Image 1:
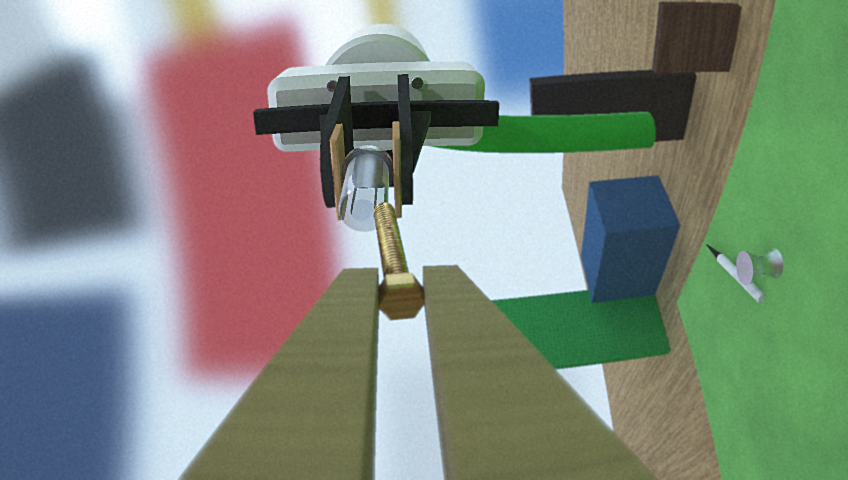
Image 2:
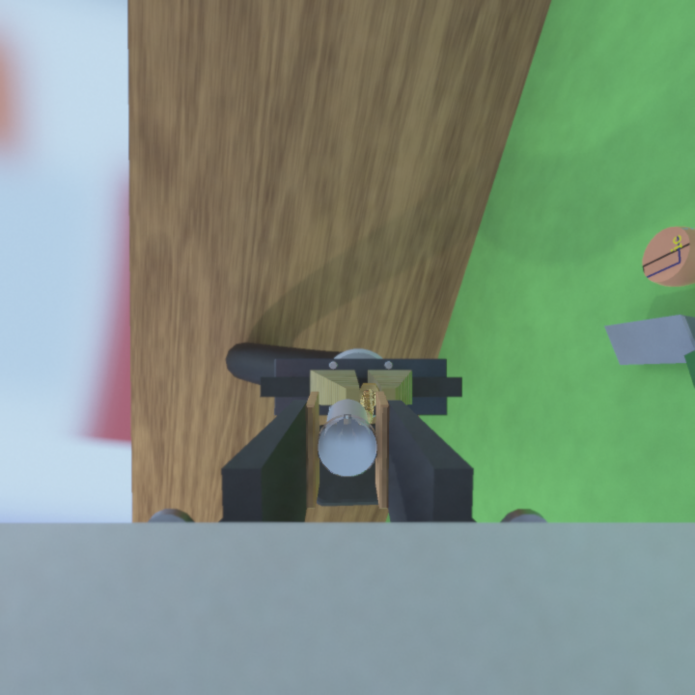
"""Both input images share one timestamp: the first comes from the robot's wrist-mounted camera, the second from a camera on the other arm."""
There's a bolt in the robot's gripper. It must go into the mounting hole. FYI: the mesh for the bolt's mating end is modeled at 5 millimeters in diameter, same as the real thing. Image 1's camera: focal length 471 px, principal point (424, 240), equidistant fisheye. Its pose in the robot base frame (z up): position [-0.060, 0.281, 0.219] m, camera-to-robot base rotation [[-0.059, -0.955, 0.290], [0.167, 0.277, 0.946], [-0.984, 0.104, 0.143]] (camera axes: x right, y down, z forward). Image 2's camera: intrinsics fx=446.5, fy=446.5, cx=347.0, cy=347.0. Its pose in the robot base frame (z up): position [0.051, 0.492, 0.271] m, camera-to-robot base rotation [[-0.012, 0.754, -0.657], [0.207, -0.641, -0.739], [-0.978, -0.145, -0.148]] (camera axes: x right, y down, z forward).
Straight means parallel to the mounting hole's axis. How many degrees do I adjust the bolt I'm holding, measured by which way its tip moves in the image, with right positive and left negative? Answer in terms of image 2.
6°
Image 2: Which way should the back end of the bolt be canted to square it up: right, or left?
It should be canted left.
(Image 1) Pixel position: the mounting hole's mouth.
(363, 210)
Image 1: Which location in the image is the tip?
(384, 210)
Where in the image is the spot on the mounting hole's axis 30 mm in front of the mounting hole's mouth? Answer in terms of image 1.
(354, 286)
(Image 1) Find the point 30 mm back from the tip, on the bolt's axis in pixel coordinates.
(398, 286)
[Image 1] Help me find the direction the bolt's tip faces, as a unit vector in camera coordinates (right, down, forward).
[-0.16, -0.50, 0.85]
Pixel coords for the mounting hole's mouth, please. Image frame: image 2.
(347, 418)
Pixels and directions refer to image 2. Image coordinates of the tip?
(363, 418)
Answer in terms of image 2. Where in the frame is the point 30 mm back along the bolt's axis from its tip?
(368, 396)
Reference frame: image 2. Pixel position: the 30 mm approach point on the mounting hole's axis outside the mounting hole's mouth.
(347, 396)
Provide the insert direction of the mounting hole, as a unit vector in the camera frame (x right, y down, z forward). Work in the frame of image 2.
[0.00, 0.11, -0.99]
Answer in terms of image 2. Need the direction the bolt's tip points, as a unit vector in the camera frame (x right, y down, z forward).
[-0.10, 0.11, -0.99]
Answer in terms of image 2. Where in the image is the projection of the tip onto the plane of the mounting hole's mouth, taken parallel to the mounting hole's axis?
(363, 418)
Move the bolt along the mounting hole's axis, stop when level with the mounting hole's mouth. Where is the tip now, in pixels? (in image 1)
(384, 210)
